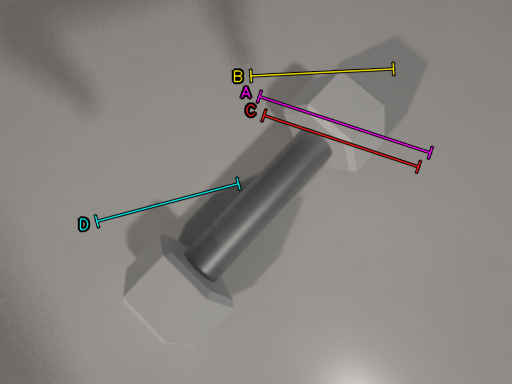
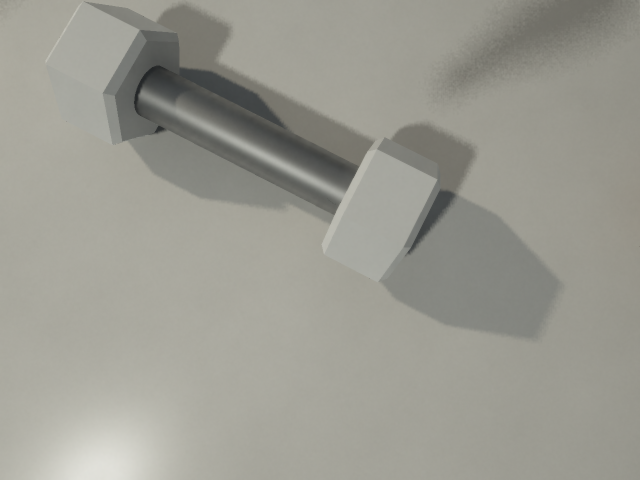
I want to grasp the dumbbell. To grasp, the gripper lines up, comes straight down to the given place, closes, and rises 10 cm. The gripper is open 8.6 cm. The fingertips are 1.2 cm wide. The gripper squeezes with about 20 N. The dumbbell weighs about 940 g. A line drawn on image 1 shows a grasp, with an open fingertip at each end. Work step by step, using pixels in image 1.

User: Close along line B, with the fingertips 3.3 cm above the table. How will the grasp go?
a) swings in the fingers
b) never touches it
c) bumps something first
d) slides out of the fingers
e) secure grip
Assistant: Open fingertips: (250, 75) and (393, 68)
Way in: clear.
The fingers overlap it by 0.7 cm from their tips.
They meet a corner or a slope.
That's too steep for friction to hold.
Answer: d
